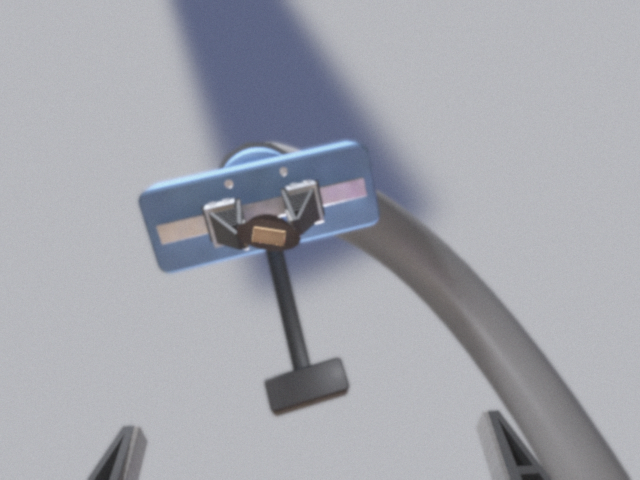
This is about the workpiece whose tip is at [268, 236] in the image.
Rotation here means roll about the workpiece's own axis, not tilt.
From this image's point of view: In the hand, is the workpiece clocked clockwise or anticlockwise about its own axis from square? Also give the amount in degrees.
Clockwise, 22 deg
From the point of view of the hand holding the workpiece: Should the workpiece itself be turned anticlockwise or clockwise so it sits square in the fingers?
Clockwise
